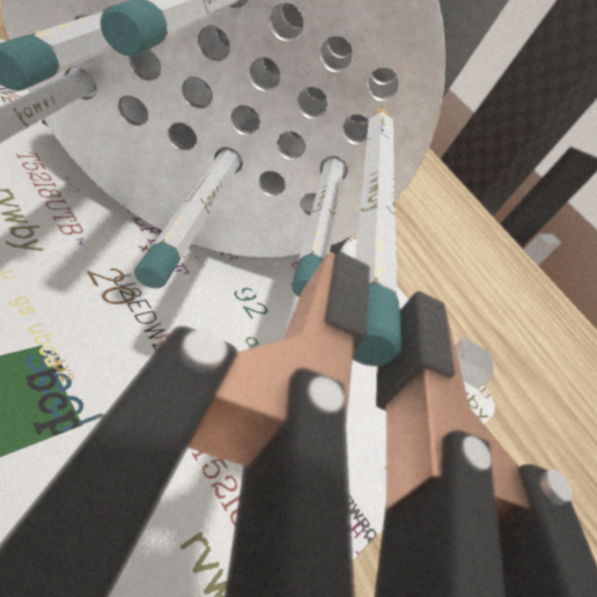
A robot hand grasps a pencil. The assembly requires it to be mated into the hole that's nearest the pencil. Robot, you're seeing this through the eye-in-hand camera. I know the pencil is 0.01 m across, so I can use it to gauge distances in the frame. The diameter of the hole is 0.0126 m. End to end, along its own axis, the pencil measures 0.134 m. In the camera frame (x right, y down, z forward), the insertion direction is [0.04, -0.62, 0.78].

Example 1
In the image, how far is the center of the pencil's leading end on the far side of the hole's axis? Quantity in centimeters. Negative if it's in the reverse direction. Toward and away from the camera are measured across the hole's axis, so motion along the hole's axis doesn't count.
0.6
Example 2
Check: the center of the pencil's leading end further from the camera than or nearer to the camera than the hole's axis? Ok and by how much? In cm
further, 0.6 cm
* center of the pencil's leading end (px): [381, 107]
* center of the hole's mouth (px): [383, 84]
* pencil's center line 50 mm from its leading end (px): [379, 156]
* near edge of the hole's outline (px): [384, 67]
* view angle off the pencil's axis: 17°
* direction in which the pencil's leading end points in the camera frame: [0.04, -0.62, 0.78]
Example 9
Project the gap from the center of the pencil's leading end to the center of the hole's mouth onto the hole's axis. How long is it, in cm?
Hard to tell when looking along the axis: probably 0 to 1.3 cm. A side view would help.
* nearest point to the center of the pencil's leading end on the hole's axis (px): [383, 90]
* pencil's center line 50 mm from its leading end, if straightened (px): [379, 156]
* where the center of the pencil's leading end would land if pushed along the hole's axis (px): [381, 100]
